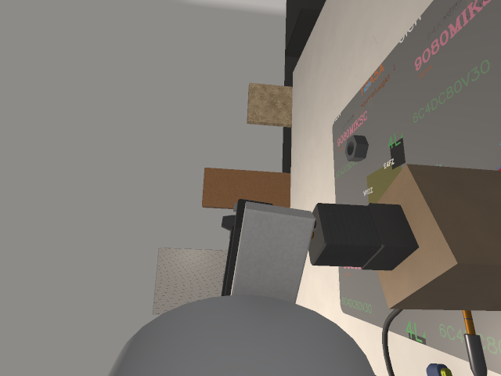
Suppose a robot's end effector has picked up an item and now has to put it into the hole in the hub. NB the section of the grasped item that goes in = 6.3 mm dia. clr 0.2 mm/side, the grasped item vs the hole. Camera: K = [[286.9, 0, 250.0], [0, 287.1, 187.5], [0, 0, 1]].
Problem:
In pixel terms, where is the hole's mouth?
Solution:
(315, 223)

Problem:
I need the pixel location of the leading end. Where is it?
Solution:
(313, 235)

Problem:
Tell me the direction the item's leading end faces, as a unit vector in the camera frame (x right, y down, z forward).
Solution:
[0.99, 0.15, 0.04]

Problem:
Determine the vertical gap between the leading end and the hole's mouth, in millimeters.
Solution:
1.7 mm

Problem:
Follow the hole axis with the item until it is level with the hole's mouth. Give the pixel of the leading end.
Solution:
(315, 235)

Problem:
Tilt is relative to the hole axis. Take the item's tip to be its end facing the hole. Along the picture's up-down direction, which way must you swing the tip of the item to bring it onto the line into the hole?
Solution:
Upward

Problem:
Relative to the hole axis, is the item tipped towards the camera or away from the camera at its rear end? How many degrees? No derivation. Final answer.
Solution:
away, 3°
